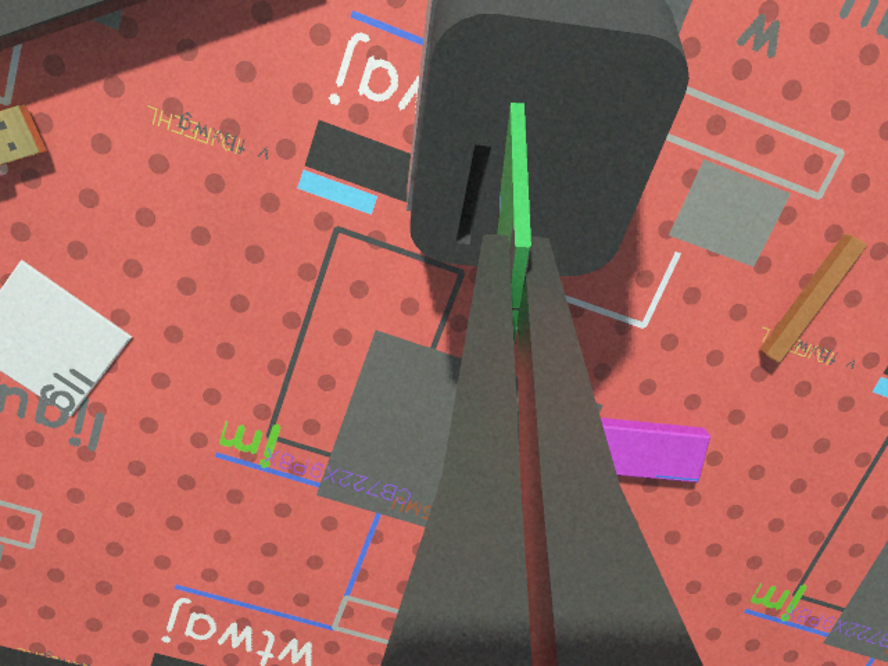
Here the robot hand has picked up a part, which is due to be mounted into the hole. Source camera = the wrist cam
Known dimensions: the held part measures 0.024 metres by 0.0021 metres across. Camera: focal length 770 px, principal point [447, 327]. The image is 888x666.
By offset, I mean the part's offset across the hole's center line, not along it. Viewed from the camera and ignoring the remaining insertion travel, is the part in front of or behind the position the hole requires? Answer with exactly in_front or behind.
in_front

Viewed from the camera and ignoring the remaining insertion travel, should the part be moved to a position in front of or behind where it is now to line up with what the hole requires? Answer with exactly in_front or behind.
behind

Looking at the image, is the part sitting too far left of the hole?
No

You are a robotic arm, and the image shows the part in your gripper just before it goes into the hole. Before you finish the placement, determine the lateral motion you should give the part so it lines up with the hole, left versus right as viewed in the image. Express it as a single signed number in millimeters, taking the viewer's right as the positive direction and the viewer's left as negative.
-6.7 mm

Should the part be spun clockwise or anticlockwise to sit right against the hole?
clockwise

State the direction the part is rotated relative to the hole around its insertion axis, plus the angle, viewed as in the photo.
counterclockwise, 5°

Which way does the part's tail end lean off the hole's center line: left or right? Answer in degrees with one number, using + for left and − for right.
0
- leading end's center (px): [509, 164]
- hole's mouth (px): [472, 197]
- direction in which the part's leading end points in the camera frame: [0.04, -0.76, 0.65]
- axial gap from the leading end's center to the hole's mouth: 10.1 mm
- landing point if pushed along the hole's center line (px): [508, 127]
